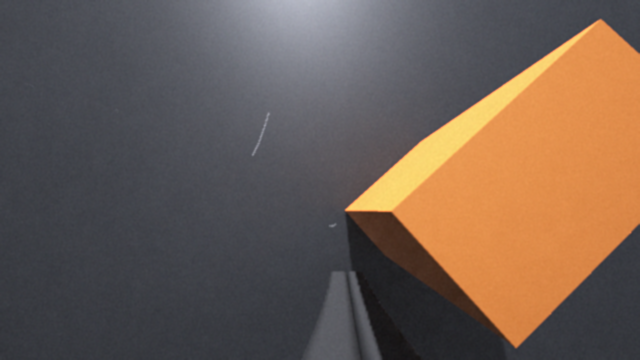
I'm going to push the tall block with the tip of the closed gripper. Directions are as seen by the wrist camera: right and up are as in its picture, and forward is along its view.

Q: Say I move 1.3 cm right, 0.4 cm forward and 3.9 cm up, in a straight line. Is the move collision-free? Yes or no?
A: No
